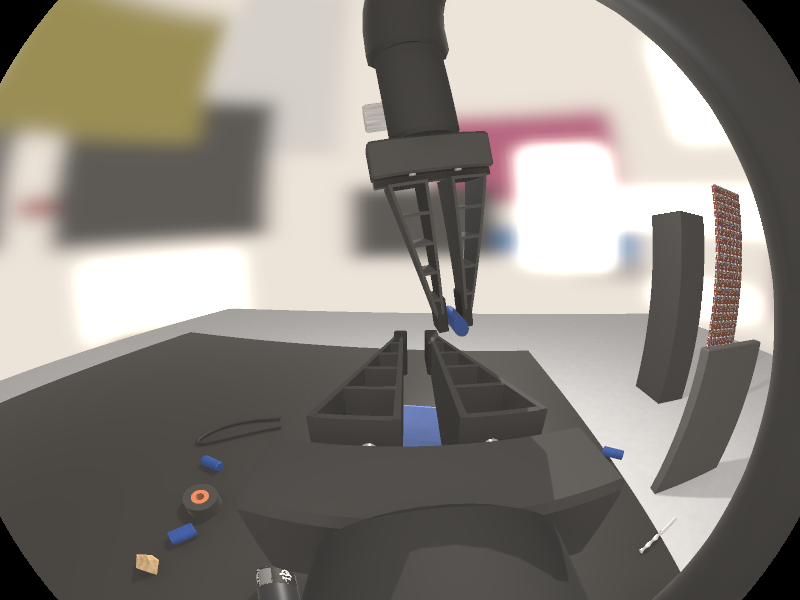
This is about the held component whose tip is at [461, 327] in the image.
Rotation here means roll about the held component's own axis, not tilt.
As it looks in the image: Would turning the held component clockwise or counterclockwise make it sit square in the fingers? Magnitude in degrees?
clockwise, 19°
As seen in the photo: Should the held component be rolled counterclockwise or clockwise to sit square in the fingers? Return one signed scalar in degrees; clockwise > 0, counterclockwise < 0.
19
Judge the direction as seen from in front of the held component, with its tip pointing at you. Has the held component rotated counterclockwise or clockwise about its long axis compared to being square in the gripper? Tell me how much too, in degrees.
counterclockwise, 19°
